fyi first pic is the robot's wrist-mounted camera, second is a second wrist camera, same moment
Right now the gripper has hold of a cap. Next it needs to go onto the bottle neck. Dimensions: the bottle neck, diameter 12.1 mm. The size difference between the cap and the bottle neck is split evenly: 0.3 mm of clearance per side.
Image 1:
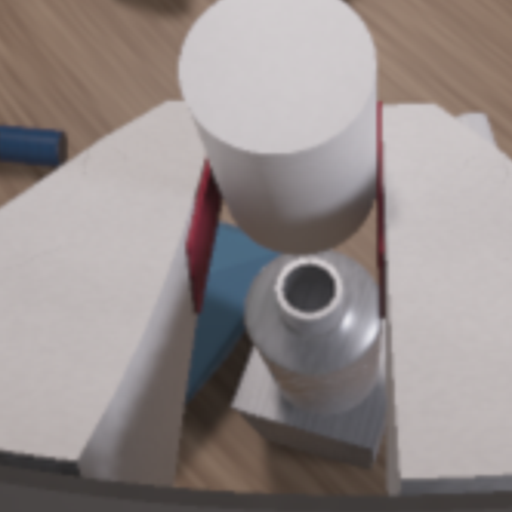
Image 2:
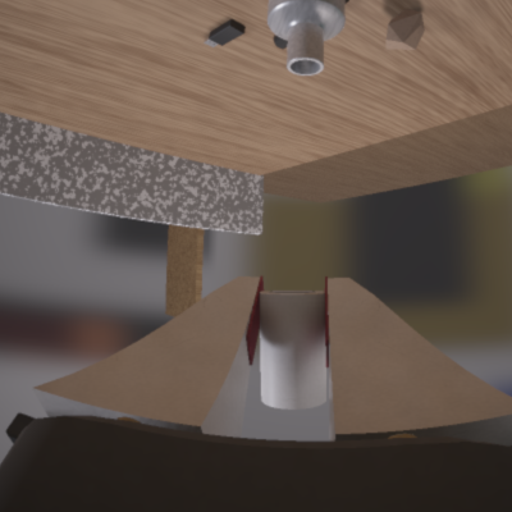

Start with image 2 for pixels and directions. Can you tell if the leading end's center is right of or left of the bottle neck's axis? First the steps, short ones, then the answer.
Leading end at (292, 292), bottle neck at (305, 67)
Gap along the axis ≈ 69.4 mm
Pushed straight on, it lands at (296, 57)
Its miss has a component of 9.1 px left
Scale that way ≈ 3.15 px/mm
Offset = 9.1 / 3.15 = 2.9 mm
Answer: left

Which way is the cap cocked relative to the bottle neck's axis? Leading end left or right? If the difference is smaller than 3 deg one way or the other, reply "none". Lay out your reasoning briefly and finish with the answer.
Leading end at (292, 292)
30 mm back along its center line: (294, 398)
If it were straight, that would be at (292, 398)
The difference has a component of 1.6 px right
At about 3.77 px/mm, that's 1.6 / 3.77 = 0.4 mm
Its tail end leans asin(0.4 / 30) = 1° that way, so its leading end points left
Answer: none

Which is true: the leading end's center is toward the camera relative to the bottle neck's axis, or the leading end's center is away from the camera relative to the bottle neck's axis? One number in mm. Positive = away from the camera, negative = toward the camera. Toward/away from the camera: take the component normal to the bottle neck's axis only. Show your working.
Image 2: leading end at (292, 292), bottle neck at (305, 67)
Image 1: leading end at (300, 186), bottle neck at (309, 288)
Let g be the gap along the axis, d the offset away from image 2's camera, and s the offset to the right in image 2
s ≈ -2.9 mm
In image 2 it looks 57.8 mm out along the axis: 0.88 g + 0.48 d + 0.01 s = 57.8
In image 1 it looks 11.9 mm out along the axis: 0.26 g + 0.93 d + 0.25 s = 11.9
Solving: g = 68.8 mm, d = -5.7 mm
Answer: -5.7
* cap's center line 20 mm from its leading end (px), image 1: (286, 113)
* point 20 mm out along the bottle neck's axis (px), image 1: (302, 257)
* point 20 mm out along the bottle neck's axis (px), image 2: (304, 124)
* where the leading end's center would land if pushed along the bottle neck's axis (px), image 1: (323, 320)

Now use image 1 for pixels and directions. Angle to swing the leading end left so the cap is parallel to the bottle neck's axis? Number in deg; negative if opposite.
1
